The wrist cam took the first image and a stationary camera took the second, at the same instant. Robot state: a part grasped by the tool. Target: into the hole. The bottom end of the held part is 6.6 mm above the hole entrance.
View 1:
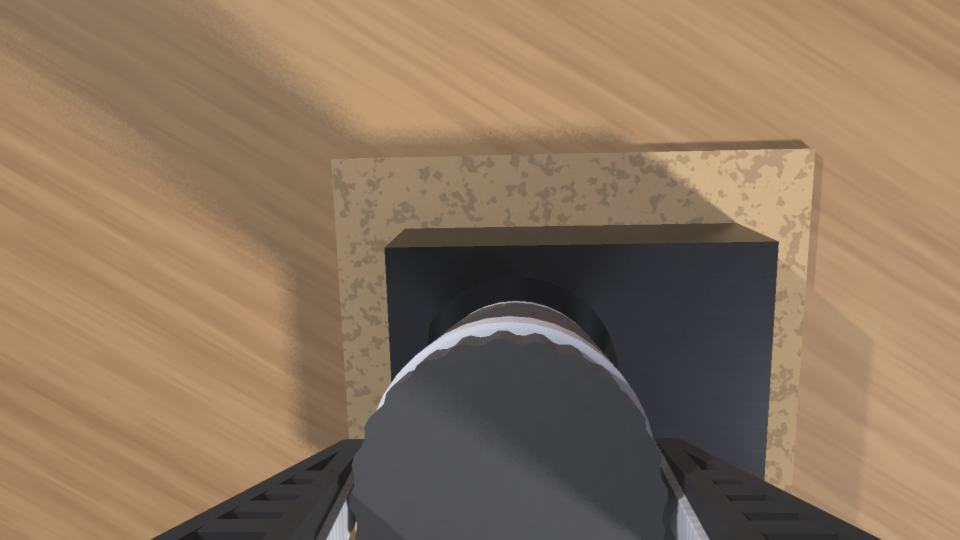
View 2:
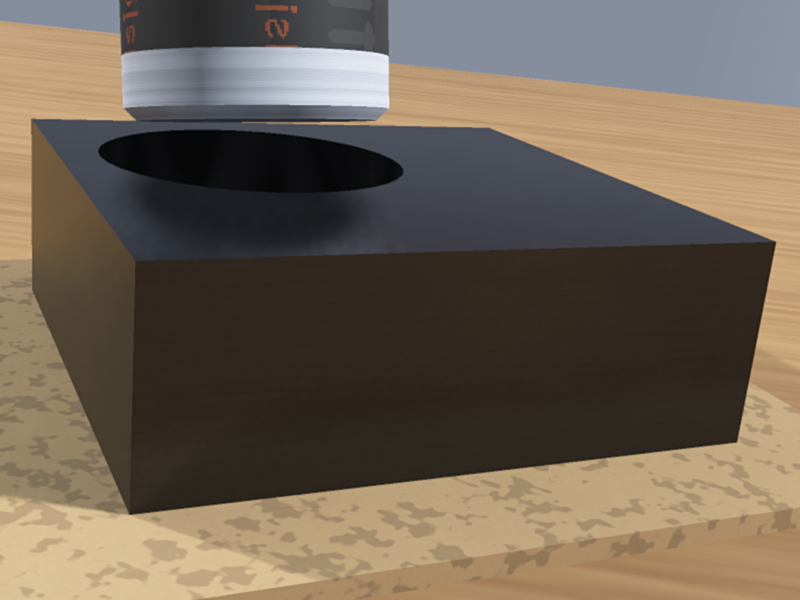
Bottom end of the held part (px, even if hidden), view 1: (516, 389)
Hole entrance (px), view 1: (516, 375)
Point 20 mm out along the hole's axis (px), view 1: (516, 406)
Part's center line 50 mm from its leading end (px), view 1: (511, 439)
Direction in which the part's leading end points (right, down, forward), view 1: [0.07, 0.00, 1.00]
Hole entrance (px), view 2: (253, 157)
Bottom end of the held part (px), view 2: (258, 120)
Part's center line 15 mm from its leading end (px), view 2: (256, 29)
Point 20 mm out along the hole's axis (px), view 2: (260, 38)
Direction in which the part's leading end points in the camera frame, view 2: [0.00, 0.99, 0.13]
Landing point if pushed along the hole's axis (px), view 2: (256, 159)
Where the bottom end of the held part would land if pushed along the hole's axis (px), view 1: (516, 380)
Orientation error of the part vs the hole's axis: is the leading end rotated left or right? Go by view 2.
Right
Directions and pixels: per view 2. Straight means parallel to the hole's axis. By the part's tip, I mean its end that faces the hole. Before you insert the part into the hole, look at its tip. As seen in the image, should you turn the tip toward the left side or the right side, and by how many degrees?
The left side, 4 degrees
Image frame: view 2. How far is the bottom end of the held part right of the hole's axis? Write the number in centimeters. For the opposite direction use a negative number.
0.04
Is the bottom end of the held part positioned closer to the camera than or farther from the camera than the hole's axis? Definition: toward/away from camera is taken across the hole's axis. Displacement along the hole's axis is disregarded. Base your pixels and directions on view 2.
Closer
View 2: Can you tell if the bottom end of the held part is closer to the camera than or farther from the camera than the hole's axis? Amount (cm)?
Closer, 0.12 cm
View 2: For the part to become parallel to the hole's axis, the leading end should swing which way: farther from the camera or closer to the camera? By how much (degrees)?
Farther, 10°
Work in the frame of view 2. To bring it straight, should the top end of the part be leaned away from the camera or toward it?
Lean it 10 degrees toward the camera.
